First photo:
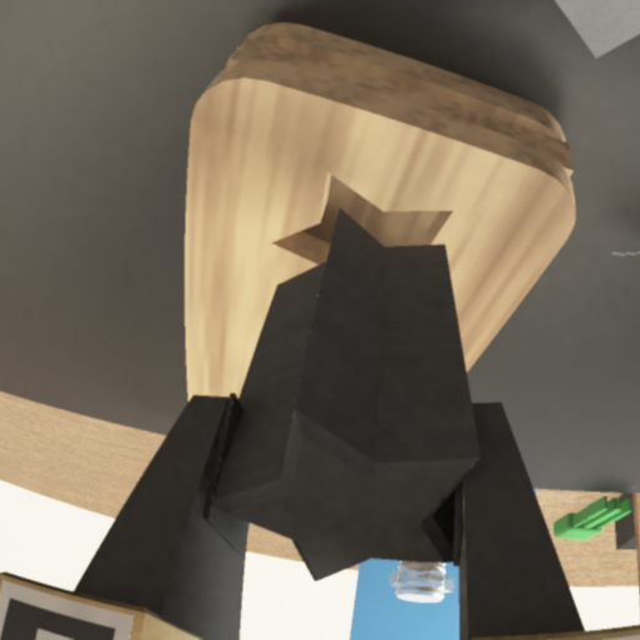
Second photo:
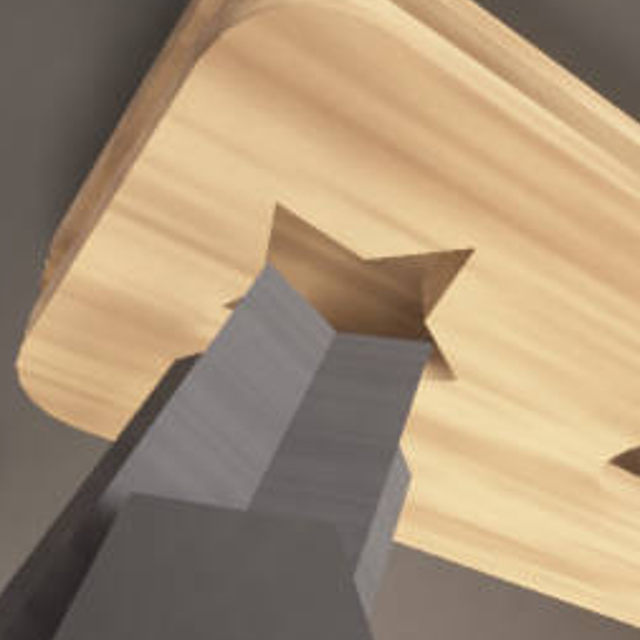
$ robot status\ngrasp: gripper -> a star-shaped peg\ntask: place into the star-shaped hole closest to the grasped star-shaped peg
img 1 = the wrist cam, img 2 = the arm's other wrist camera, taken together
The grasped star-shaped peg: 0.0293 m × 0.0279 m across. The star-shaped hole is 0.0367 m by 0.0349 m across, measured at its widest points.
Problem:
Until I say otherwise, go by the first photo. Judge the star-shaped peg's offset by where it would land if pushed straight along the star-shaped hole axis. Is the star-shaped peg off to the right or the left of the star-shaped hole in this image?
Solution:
The right

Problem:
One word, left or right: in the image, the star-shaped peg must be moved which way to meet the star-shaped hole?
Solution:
left

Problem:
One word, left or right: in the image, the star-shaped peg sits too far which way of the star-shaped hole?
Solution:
right

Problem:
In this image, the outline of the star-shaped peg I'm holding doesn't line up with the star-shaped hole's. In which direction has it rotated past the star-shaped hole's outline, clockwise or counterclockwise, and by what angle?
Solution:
Clockwise, 3.0°.

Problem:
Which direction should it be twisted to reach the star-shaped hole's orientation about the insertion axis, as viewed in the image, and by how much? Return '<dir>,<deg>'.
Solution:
counterclockwise,3.0

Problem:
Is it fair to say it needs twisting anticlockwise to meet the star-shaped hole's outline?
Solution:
Yes

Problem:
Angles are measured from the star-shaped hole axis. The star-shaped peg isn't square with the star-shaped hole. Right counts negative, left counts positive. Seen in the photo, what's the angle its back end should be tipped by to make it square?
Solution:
3.0°

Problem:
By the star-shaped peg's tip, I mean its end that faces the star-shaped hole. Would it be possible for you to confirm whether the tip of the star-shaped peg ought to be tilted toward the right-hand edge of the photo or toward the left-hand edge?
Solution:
It ought to be tilted toward the right-hand edge.

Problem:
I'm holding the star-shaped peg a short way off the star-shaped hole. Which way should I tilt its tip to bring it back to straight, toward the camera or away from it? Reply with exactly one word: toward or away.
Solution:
toward

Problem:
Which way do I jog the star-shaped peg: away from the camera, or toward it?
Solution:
away

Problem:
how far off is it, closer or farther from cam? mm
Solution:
closer, 4 mm
